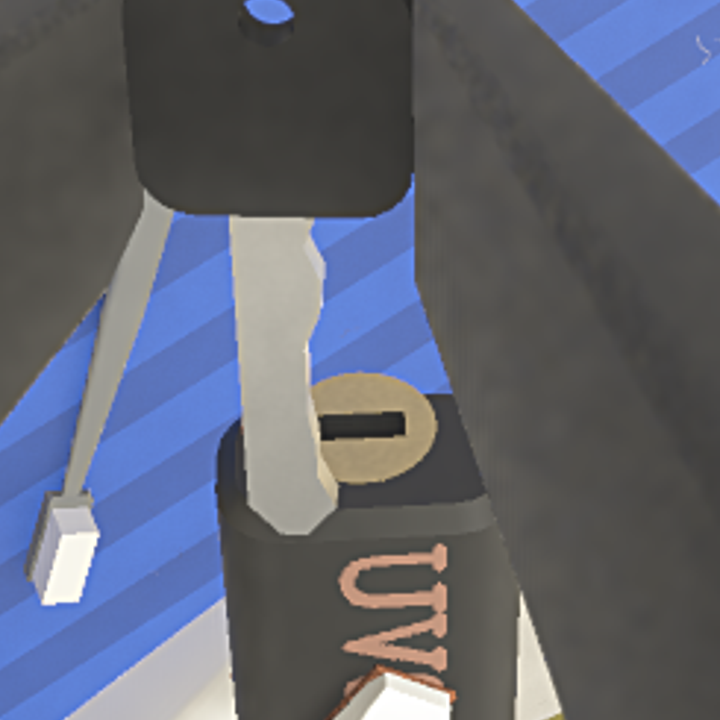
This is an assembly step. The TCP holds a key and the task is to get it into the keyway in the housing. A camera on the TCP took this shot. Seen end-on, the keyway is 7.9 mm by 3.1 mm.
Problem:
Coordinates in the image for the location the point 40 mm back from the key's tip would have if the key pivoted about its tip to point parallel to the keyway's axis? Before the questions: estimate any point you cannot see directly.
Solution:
(273, 136)
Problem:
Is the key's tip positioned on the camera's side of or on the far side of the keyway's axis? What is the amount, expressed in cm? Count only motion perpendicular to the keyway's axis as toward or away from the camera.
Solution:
Camera's side, 1.09 cm
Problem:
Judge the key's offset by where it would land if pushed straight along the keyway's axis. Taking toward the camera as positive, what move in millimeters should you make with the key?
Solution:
-10.9 mm
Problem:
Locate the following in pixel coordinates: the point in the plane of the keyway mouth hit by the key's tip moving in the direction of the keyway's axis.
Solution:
(296, 525)
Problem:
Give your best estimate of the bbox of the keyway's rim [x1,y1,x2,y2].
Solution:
[314, 411, 406, 441]
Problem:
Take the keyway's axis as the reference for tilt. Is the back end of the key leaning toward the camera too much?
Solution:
No
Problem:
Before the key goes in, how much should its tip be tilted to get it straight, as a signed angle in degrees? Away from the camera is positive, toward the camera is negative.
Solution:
+6°
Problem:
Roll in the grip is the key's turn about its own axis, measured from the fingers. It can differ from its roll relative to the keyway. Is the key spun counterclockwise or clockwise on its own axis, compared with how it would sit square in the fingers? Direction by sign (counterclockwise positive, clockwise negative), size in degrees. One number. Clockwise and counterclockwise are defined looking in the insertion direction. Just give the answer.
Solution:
-3
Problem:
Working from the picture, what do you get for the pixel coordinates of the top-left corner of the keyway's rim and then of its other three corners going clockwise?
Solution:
(314, 415), (404, 411), (406, 436), (315, 441)
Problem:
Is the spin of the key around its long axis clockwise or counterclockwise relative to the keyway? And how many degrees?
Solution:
Clockwise, 7°
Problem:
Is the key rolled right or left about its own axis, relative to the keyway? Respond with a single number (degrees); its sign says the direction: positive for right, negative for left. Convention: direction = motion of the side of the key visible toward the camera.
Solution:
-7
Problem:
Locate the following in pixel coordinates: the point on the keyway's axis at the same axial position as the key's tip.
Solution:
(360, 424)
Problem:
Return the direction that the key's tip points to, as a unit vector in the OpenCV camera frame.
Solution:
[0.01, 0.88, 0.48]
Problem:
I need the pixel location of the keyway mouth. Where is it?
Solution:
(360, 426)
